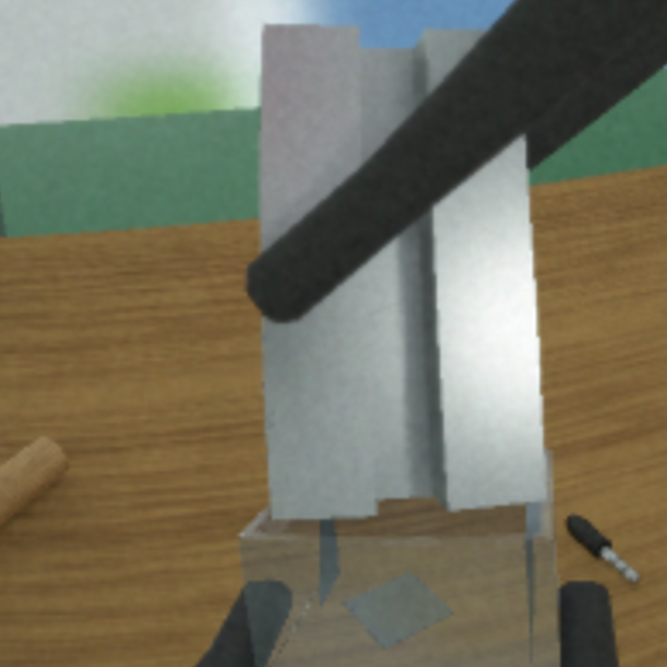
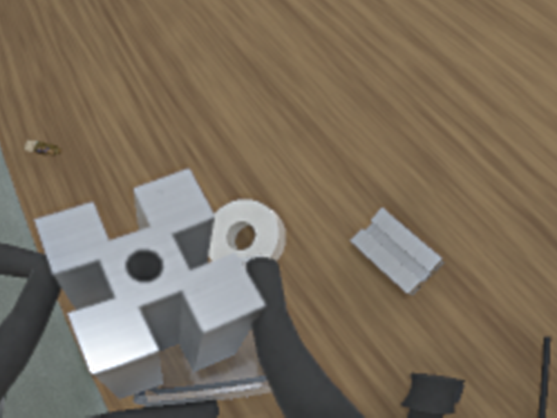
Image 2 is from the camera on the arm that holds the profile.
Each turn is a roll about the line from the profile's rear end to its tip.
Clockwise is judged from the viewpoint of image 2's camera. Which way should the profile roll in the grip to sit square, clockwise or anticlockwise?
clockwise
